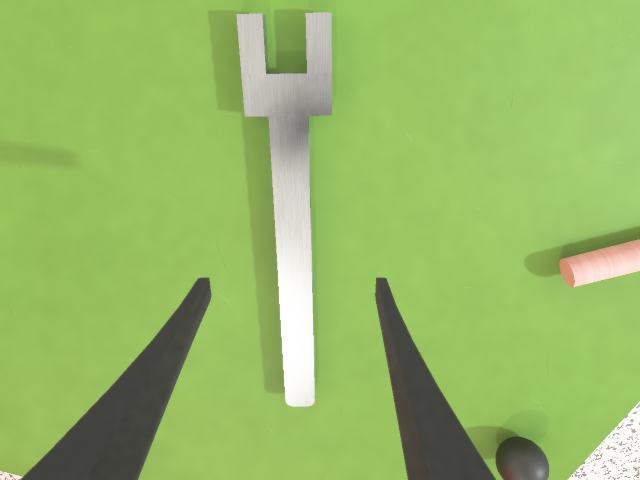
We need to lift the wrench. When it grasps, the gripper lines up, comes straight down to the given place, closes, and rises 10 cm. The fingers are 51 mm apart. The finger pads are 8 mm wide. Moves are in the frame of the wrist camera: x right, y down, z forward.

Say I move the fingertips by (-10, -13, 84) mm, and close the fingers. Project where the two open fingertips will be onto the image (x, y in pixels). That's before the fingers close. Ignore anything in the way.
(234, 242) and (334, 241)

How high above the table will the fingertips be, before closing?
19 mm

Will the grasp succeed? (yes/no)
no

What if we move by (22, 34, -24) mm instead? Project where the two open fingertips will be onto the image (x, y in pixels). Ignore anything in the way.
(271, 430) and (473, 431)

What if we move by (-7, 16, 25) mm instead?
(209, 323) and (348, 323)

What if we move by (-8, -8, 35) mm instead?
(212, 256) and (342, 256)

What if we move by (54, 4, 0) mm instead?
(383, 300) and (549, 300)
